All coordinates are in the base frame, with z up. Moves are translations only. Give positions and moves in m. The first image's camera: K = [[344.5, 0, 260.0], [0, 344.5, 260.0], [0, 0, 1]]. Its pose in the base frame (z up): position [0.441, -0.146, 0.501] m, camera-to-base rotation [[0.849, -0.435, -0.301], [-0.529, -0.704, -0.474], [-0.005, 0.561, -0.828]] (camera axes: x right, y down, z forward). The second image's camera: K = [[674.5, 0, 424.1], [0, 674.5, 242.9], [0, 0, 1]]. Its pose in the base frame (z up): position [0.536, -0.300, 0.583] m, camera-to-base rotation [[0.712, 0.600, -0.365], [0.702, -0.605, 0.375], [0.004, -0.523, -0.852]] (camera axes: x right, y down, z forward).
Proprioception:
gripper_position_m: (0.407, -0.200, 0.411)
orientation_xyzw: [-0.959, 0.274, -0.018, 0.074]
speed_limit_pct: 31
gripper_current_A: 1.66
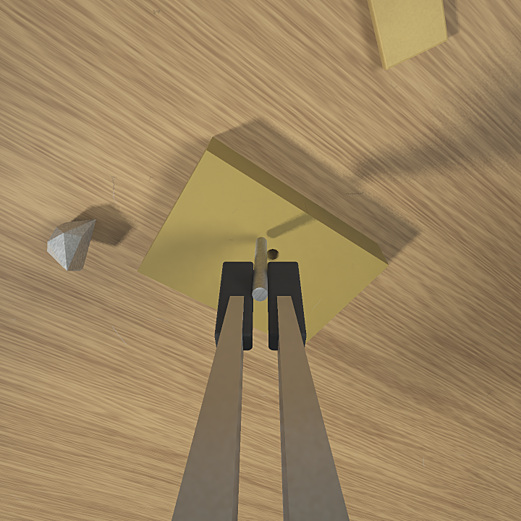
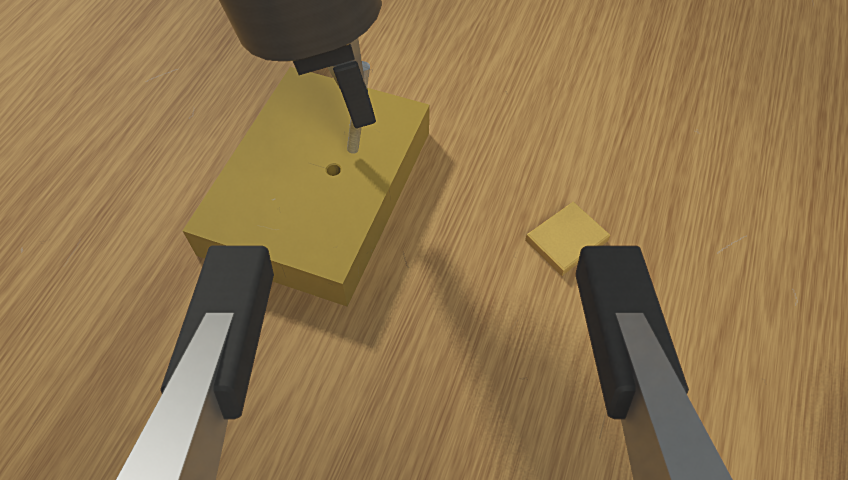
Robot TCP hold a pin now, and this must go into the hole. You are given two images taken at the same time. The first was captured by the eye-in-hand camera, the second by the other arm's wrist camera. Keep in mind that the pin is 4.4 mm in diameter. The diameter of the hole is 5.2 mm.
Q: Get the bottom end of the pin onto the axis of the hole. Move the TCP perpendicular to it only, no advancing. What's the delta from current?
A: (0.000, -0.010, 0.000)

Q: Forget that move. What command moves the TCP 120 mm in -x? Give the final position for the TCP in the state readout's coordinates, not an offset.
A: (0.287, -0.200, 0.411)
